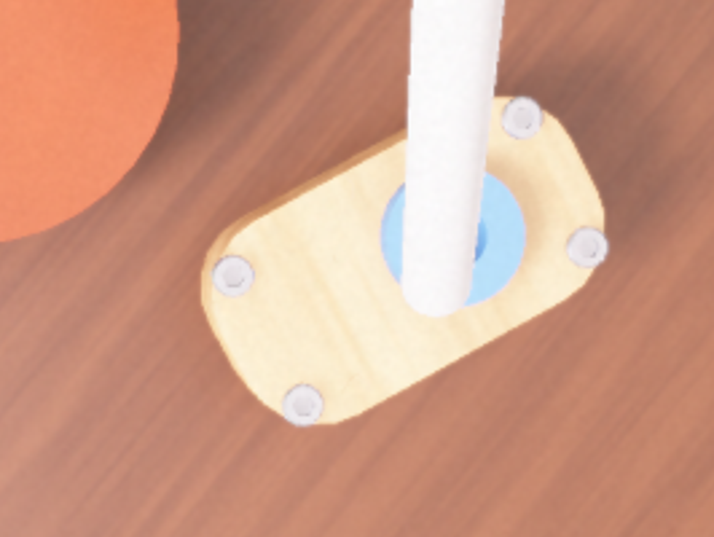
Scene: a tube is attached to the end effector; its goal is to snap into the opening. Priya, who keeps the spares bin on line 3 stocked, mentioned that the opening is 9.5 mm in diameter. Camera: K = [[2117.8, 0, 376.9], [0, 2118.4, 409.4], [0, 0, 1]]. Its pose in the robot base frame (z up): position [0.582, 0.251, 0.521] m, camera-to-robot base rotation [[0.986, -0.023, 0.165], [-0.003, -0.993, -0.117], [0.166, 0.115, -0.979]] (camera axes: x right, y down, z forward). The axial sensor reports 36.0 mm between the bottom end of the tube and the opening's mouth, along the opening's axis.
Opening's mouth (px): (456, 236)
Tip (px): (436, 284)
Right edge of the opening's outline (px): (487, 236)
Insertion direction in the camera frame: [-0.17, -0.11, 0.98]
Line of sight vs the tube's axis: 24 deg
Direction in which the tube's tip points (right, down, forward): [-0.01, 0.35, 0.94]
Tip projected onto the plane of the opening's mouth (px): (389, 270)
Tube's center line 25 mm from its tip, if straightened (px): (476, 296)

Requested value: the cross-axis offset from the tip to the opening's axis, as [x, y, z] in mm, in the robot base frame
[10.1, 4.8, 0.0]

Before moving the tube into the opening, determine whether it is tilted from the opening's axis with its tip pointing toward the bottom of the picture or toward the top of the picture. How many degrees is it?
Down, 27 deg

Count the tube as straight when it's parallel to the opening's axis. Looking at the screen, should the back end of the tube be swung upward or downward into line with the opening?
downward

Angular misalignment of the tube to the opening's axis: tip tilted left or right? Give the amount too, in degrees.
Right, 8 deg

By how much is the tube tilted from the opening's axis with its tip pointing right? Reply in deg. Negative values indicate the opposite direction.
+8

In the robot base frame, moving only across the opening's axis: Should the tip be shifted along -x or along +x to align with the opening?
+x

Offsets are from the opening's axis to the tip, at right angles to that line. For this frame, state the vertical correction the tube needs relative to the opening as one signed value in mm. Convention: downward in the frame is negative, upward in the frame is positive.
+4.9 mm

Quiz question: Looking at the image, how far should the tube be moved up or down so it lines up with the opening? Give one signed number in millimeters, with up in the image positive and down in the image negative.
+4.9 mm

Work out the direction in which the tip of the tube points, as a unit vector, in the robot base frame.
[0.14, -0.46, -0.88]
